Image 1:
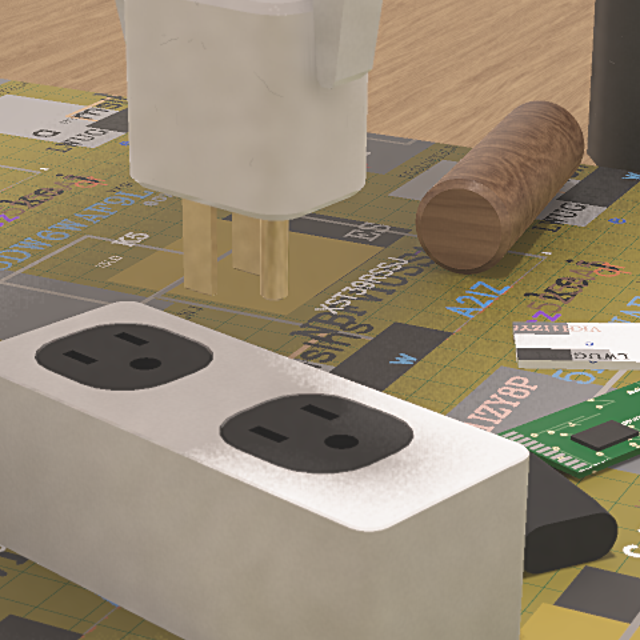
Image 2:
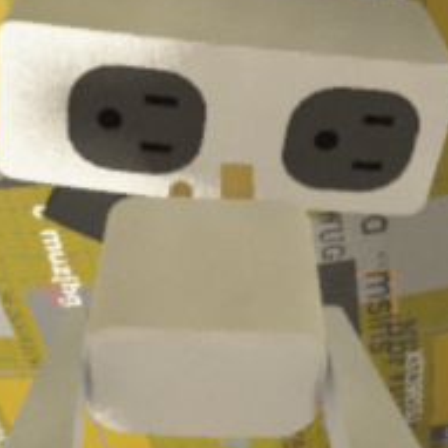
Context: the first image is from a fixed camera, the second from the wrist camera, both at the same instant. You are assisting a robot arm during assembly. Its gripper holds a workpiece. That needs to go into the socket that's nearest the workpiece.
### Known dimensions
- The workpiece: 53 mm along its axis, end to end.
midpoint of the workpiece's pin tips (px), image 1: [247, 288]
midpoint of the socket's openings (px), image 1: [316, 431]
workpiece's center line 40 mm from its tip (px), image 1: [246, 58]
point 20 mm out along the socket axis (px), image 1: [316, 322]
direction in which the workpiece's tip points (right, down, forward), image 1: [-0.01, 0.90, 0.44]
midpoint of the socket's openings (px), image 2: [135, 122]
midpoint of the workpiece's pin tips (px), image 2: [209, 189]
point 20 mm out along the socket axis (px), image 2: [127, 174]
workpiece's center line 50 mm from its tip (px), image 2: [203, 379]
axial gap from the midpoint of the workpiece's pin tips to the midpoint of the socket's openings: 21 mm
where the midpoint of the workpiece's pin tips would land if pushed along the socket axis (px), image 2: [210, 132]
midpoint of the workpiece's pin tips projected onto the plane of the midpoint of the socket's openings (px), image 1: [249, 402]
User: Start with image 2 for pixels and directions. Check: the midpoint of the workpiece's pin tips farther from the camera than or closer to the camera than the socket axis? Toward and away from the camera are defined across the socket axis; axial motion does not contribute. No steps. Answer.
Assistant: farther
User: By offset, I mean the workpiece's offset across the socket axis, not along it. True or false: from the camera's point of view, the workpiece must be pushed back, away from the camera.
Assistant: False
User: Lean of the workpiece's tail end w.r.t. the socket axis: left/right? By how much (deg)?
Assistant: left, 1°
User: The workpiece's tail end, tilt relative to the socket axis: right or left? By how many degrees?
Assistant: left, 1°
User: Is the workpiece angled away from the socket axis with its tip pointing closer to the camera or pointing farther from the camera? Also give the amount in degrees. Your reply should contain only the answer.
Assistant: 0°
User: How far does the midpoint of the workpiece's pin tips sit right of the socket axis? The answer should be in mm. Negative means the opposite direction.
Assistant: 17
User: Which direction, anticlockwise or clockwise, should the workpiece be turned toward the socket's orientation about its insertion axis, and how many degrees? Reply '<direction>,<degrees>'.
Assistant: clockwise,5
